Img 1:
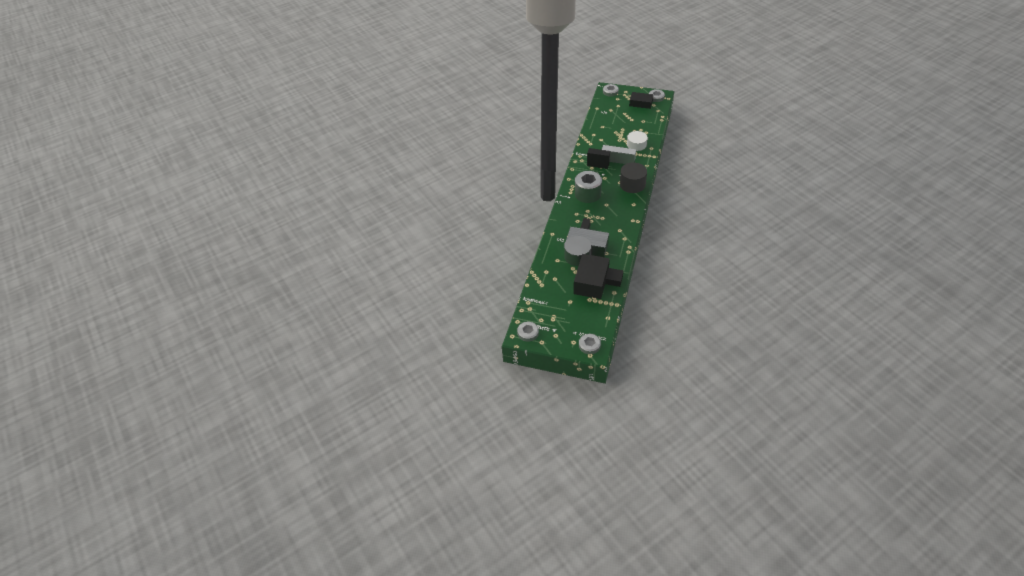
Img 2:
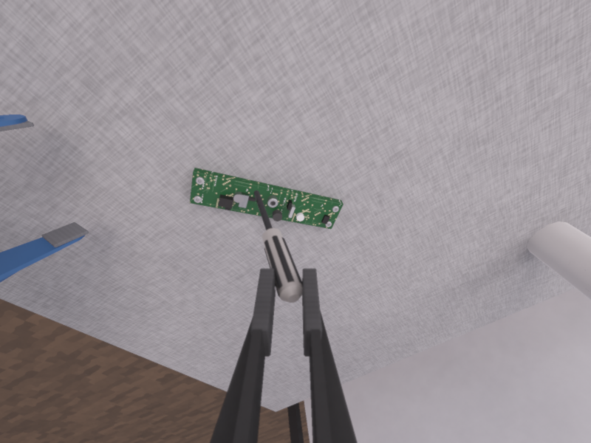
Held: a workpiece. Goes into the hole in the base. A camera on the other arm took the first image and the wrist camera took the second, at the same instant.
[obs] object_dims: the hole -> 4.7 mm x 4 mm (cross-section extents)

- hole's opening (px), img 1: (588, 178)
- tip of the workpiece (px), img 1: (547, 198)
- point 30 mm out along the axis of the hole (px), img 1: (591, 91)
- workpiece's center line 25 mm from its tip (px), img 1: (549, 116)
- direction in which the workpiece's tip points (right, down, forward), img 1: [0.02, 0.76, 0.65]
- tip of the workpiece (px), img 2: (256, 192)
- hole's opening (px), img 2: (272, 203)
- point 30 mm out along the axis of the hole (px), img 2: (275, 226)
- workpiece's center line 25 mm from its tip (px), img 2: (263, 211)
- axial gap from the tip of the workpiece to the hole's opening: 3.8 mm
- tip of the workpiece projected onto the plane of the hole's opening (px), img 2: (256, 189)
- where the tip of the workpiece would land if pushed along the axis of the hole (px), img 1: (547, 208)
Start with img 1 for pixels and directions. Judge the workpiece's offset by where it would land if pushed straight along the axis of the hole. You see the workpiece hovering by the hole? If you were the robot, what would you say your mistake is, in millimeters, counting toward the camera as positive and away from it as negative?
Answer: +12.7 mm
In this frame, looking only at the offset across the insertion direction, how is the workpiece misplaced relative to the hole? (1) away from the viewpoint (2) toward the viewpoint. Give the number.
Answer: 2
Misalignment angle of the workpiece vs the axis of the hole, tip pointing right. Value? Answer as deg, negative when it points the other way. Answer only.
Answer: -1.4
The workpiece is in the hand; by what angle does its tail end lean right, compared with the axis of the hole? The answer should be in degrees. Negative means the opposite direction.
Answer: 1.4
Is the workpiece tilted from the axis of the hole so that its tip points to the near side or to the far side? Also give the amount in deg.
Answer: near side, 9.5 deg
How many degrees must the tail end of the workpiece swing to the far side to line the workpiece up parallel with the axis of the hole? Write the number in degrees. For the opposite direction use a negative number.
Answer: -9.5
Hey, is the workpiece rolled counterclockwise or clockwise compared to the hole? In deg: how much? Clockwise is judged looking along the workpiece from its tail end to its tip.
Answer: counterclockwise, 6.9 deg
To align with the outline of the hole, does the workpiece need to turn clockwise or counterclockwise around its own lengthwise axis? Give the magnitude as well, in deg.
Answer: clockwise, 6.9 deg
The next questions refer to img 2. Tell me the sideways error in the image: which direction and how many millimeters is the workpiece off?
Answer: Left, 11.6 mm
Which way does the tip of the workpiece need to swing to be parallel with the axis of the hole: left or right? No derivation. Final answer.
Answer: right
